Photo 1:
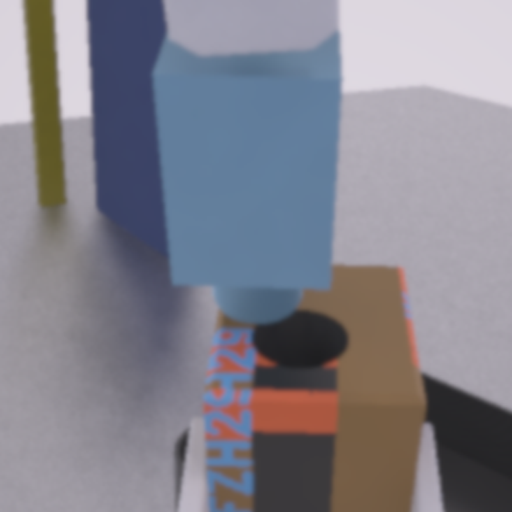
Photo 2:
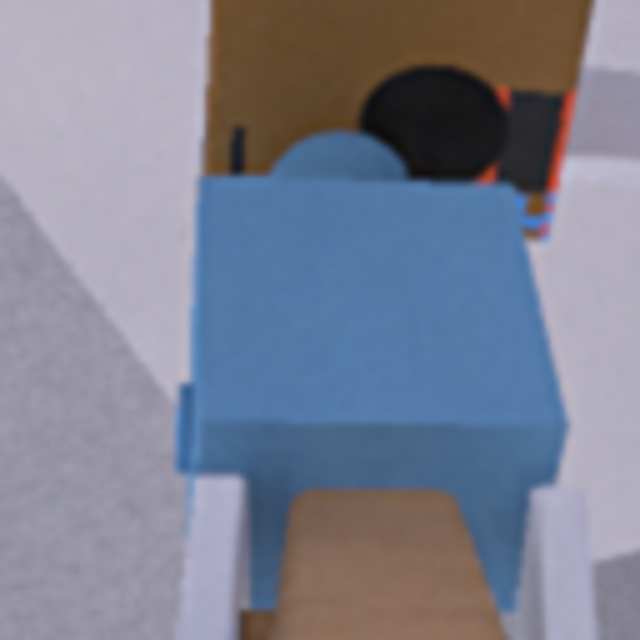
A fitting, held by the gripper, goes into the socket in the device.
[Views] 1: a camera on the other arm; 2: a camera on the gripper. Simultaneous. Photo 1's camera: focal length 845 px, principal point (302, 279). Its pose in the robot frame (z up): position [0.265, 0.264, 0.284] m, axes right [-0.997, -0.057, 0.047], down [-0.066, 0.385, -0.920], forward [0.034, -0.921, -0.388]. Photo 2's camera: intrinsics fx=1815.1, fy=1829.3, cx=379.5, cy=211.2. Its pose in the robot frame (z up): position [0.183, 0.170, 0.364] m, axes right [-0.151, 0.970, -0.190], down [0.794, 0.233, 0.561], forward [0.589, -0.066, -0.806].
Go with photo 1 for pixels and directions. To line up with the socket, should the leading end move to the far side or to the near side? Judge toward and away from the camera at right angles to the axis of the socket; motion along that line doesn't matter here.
near side
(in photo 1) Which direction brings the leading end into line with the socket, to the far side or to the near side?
near side
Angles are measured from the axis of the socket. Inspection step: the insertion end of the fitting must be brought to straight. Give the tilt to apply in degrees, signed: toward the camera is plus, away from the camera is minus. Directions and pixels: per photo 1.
6°
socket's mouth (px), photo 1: (300, 337)
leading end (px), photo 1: (258, 295)
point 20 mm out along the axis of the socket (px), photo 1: (304, 206)
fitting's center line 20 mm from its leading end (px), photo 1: (256, 174)
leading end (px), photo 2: (337, 187)
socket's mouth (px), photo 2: (433, 129)
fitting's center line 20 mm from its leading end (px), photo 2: (353, 340)
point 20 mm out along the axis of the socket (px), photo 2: (435, 277)
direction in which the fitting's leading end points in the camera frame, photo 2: [-0.08, -0.61, 0.79]
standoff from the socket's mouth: 0.0014 m
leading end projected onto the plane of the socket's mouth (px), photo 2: (337, 178)
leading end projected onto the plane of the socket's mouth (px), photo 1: (258, 303)
